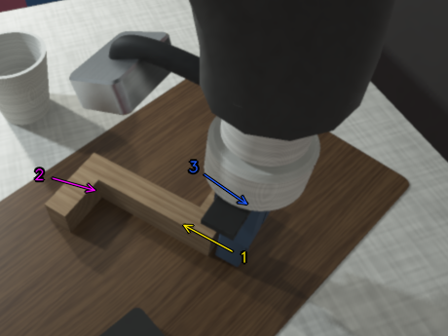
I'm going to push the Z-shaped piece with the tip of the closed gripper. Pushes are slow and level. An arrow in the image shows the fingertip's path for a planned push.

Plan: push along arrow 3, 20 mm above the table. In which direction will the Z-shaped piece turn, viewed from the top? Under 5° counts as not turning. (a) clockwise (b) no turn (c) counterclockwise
a
